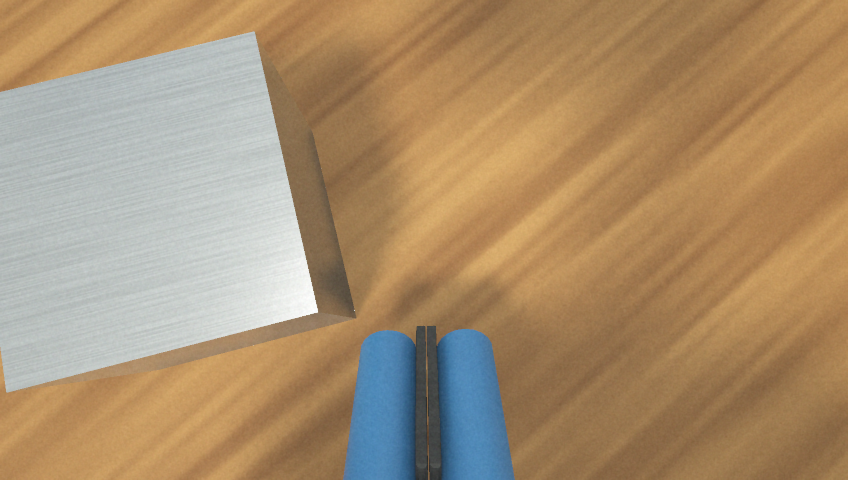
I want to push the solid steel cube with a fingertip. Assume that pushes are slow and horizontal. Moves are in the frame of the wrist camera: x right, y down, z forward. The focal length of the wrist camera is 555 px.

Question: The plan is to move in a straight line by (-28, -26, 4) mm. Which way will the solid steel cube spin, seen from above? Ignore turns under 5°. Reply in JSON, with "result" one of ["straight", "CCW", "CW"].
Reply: {"result": "CCW"}

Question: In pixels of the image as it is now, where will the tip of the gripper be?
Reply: (268, 225)

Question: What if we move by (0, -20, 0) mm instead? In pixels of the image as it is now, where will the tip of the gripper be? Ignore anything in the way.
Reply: (427, 259)
